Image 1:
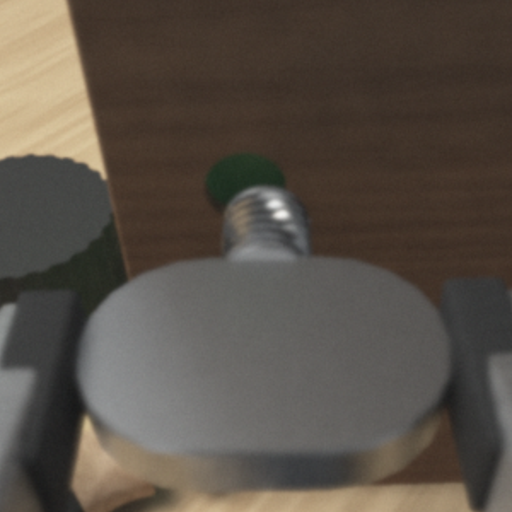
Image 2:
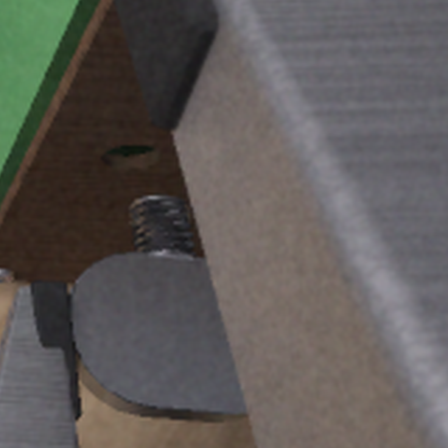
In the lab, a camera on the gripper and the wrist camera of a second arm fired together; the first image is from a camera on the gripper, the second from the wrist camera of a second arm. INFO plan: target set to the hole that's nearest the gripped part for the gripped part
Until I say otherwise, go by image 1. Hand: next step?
Move the gripped part 2.5 mm left and 3.0 mm farther from the camera. Then slide it straight in.
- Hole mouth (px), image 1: (245, 188)
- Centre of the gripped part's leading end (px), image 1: (267, 219)
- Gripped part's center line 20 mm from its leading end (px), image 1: (265, 349)
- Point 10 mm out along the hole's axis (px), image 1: (245, 240)
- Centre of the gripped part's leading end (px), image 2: (158, 205)
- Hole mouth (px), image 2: (131, 157)
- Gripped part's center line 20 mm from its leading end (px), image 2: (172, 322)
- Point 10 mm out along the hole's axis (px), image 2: (138, 210)
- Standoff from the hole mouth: 9.9 mm
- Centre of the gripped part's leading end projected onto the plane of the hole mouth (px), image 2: (150, 151)
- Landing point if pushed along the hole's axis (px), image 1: (266, 168)
